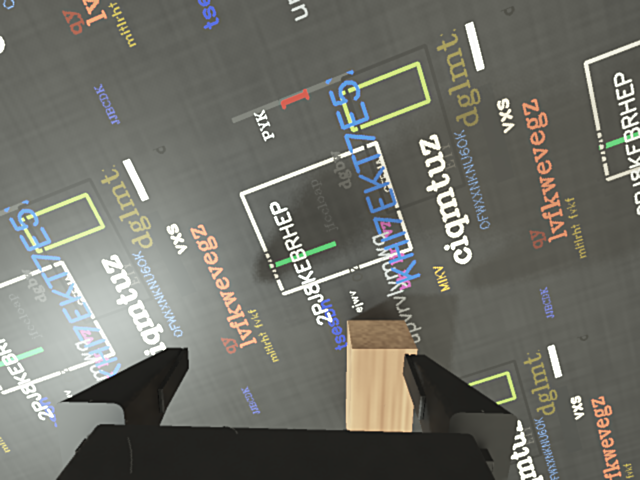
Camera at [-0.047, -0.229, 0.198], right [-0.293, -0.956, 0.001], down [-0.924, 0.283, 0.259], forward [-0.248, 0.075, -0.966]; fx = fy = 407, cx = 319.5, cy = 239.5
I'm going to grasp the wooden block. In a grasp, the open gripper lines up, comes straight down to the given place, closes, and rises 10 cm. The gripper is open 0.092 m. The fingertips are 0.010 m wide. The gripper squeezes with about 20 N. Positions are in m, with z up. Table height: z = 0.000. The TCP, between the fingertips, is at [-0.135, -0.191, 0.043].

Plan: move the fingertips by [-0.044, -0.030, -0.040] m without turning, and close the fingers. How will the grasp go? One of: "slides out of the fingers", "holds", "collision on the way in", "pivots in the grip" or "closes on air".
holds

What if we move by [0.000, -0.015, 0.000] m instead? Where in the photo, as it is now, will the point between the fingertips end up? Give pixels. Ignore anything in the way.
[330, 351]

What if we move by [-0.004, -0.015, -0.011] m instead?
[330, 345]

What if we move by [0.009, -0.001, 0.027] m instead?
[287, 378]
